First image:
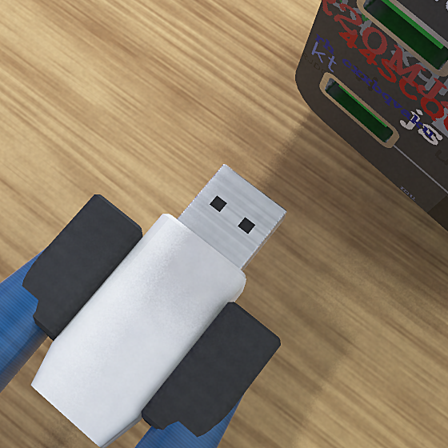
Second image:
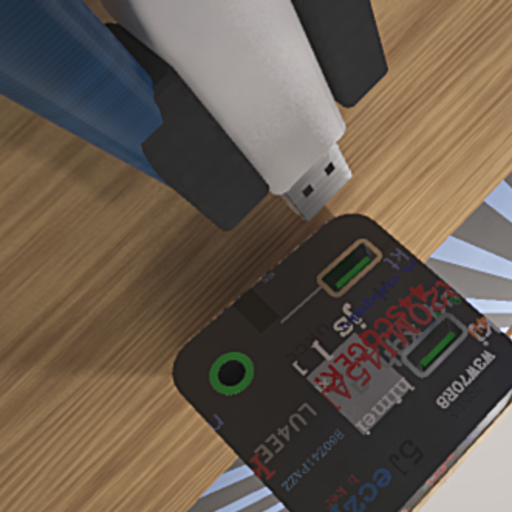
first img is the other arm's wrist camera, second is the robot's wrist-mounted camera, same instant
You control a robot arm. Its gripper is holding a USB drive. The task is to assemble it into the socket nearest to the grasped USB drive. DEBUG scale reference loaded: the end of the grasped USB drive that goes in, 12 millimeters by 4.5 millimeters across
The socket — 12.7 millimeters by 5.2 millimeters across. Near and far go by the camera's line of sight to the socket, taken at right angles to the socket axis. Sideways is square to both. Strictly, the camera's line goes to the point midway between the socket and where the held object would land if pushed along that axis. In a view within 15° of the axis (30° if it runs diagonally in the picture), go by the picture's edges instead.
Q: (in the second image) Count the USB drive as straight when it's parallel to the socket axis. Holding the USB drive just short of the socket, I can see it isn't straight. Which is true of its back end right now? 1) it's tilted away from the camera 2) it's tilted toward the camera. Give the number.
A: 2
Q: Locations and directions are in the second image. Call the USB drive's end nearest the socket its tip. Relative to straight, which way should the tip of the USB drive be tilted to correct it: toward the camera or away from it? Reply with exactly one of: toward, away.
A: toward
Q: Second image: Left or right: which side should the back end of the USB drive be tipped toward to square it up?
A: Right
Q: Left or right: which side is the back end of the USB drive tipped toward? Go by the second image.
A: Left
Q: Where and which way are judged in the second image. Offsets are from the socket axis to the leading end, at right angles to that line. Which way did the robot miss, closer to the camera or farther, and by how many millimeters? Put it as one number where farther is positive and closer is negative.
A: +4 mm
